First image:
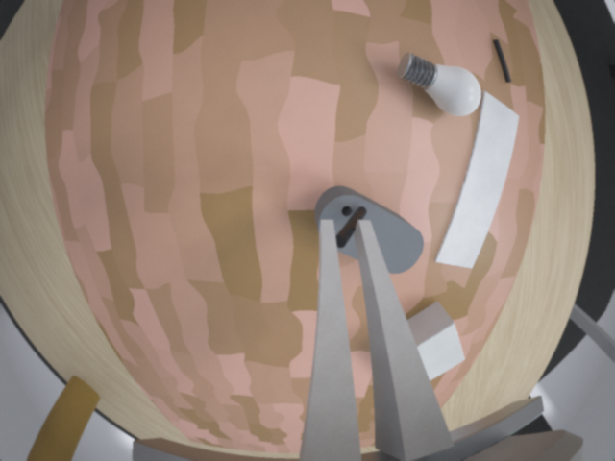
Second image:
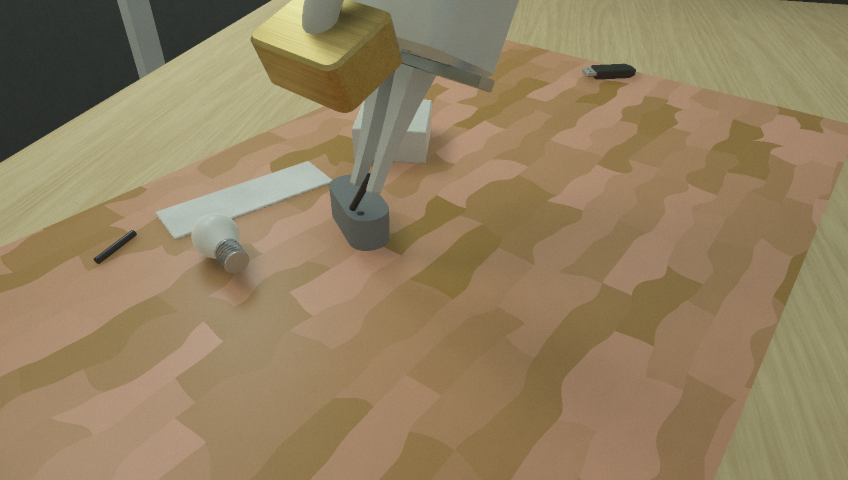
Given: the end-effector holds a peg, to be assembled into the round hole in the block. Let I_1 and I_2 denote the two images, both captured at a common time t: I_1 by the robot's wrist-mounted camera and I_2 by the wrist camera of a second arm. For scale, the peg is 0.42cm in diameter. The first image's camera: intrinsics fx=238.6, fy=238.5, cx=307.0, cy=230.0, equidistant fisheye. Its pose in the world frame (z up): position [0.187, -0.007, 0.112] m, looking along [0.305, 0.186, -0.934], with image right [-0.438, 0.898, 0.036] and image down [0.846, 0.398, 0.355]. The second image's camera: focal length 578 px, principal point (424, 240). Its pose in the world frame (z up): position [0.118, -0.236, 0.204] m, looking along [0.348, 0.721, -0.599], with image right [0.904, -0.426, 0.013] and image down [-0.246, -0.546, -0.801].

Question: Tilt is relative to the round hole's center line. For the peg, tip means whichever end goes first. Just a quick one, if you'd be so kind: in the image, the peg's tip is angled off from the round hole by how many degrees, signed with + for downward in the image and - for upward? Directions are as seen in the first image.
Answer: -4.7°

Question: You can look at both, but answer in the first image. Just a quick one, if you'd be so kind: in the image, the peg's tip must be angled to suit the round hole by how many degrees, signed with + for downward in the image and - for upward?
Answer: +4.7°

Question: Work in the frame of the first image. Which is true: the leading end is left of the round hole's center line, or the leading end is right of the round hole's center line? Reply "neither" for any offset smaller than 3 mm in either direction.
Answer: Right

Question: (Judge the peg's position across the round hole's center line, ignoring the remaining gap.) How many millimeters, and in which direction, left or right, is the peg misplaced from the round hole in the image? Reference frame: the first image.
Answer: 6.0 mm, right

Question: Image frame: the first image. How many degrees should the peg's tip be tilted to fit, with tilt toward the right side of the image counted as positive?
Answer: -27.8°
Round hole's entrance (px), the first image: (346, 211)
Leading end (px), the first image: (361, 211)
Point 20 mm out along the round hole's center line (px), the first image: (358, 228)
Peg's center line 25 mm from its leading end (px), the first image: (342, 237)
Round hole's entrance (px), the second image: (360, 213)
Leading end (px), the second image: (352, 208)
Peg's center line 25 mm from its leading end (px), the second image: (368, 180)
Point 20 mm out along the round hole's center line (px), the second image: (358, 182)
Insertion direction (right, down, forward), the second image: [-0.01, 0.80, 0.60]
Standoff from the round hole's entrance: 1.1 mm
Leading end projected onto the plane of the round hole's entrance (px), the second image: (352, 209)
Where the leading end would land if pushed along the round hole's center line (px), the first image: (361, 210)

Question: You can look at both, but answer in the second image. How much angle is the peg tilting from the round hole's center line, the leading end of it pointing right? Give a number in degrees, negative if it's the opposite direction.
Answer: -22.5

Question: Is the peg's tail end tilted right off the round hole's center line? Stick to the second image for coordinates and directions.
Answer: Yes
